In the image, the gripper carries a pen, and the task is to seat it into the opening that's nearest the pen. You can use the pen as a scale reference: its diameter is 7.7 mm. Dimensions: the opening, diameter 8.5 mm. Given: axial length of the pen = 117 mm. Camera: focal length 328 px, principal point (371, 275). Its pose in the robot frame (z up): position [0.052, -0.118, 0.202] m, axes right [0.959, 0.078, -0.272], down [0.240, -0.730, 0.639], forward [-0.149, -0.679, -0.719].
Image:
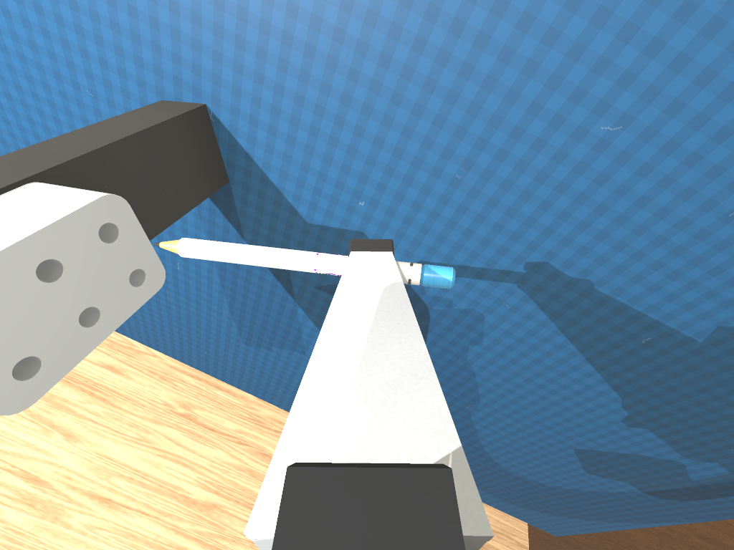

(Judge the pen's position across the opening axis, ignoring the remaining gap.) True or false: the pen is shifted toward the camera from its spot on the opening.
False
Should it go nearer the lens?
Yes
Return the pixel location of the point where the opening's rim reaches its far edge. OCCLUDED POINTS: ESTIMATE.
(119, 235)
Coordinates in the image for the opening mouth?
(109, 233)
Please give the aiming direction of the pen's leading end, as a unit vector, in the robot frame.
[-0.99, -0.08, 0.10]
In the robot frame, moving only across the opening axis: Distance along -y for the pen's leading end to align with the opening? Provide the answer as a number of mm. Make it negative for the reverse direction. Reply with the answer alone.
-1
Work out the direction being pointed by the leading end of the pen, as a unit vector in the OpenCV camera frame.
[-0.98, -0.12, 0.13]
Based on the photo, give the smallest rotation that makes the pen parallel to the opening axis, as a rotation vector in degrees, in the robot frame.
[0, -6, 0]
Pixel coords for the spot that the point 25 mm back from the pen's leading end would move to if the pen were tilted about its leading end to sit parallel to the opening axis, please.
(208, 254)
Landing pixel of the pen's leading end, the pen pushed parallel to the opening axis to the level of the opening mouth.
(110, 235)
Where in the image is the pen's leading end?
(154, 244)
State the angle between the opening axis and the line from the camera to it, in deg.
39
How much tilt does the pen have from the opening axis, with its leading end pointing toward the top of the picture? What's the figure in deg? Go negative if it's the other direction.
-4
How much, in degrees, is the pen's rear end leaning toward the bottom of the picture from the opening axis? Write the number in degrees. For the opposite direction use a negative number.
-4
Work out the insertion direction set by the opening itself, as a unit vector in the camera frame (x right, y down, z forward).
[-0.96, -0.18, 0.20]
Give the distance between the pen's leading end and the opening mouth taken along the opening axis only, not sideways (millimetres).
22
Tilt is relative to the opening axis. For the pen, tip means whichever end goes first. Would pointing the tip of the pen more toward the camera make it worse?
Yes
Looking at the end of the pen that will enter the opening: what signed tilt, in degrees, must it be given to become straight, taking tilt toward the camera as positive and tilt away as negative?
-4°
